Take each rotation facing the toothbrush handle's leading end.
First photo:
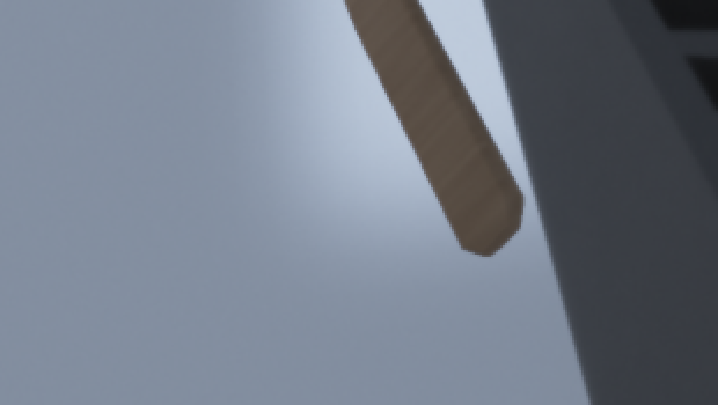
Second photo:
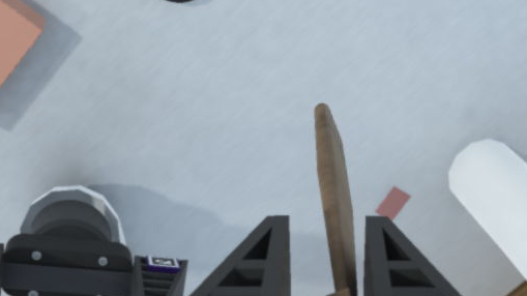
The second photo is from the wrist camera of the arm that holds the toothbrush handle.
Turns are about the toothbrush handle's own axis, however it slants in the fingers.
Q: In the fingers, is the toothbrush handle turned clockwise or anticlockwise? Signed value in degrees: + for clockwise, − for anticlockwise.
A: 21.2

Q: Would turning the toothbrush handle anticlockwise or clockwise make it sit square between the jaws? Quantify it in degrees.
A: anticlockwise, 21.2 deg
